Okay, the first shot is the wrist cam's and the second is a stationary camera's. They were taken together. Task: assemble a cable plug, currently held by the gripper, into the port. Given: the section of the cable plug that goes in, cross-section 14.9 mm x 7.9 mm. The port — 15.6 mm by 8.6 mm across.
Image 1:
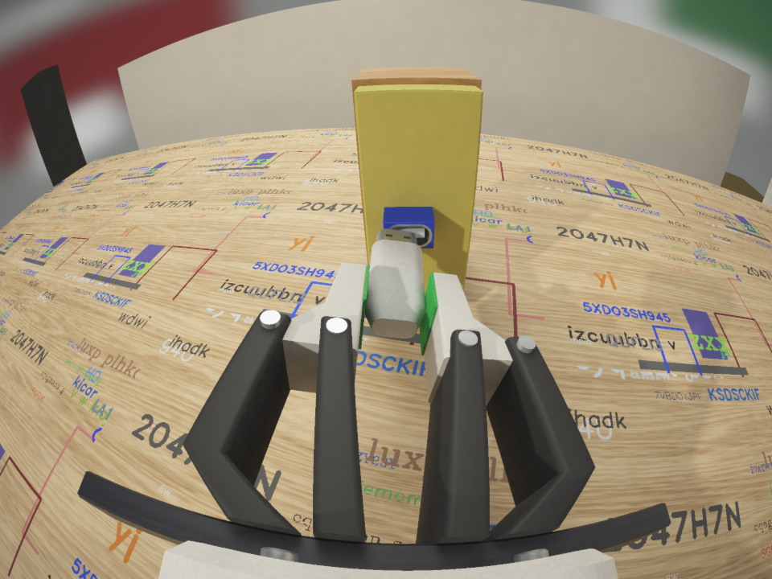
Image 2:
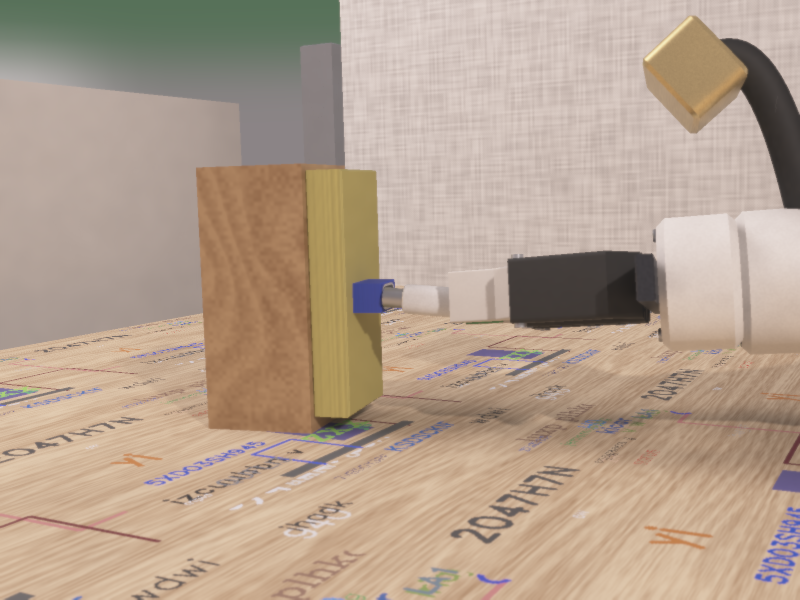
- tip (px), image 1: (396, 238)
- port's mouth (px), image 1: (408, 236)
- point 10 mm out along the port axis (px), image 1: (409, 251)
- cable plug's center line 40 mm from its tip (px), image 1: (394, 322)
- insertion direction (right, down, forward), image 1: [0.03, -0.66, 0.75]
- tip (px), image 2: (387, 297)
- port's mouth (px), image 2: (388, 295)
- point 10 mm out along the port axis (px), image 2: (411, 295)
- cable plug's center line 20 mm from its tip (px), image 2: (434, 301)
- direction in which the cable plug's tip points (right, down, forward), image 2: [-0.95, -0.08, 0.29]
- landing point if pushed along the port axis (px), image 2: (384, 297)
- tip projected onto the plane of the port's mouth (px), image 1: (396, 236)
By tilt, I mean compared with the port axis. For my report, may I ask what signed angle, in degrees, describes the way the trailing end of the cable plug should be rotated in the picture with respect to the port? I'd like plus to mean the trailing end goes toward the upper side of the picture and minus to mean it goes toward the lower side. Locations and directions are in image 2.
+4°
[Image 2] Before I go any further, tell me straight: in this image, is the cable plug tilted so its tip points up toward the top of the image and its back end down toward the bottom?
Yes
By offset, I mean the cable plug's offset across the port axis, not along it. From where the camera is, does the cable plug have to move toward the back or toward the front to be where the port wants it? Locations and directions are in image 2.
back
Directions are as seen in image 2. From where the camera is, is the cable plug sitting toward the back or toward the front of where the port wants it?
front
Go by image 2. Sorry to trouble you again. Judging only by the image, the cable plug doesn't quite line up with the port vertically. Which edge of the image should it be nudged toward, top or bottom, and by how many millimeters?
Top, 0.7 mm
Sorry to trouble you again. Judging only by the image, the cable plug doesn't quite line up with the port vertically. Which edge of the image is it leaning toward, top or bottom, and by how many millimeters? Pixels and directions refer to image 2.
Bottom, 0.7 mm
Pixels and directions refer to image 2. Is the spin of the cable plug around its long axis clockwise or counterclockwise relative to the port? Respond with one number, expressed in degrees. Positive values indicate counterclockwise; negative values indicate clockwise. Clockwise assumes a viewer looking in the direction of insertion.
-9
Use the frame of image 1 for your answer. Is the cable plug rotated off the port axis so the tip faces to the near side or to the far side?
near side
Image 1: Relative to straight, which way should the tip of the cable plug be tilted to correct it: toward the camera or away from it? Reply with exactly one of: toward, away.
away
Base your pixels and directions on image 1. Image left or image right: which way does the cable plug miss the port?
Image left
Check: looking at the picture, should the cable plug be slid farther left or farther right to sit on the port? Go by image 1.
Farther right
